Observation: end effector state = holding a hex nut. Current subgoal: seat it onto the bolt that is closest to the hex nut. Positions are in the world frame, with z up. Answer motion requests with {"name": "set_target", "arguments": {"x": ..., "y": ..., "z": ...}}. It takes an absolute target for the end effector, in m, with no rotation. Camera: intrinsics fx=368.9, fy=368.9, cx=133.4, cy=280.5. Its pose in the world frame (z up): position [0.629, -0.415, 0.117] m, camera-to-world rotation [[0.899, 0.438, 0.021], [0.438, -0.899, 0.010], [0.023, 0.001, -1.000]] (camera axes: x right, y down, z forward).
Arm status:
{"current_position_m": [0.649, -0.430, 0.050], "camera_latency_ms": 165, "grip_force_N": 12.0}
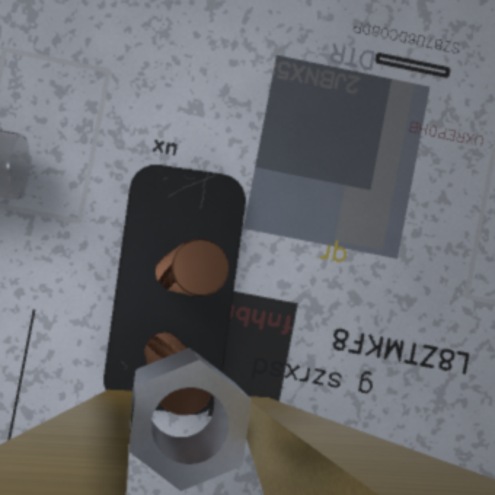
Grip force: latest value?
12.0 N
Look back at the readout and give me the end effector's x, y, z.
[0.649, -0.430, 0.050]
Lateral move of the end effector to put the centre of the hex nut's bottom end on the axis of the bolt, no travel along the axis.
{"name": "set_target", "arguments": {"x": 0.649, "y": -0.428, "z": 0.050}}
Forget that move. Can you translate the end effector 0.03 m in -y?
{"name": "set_target", "arguments": {"x": 0.649, "y": -0.460, "z": 0.050}}
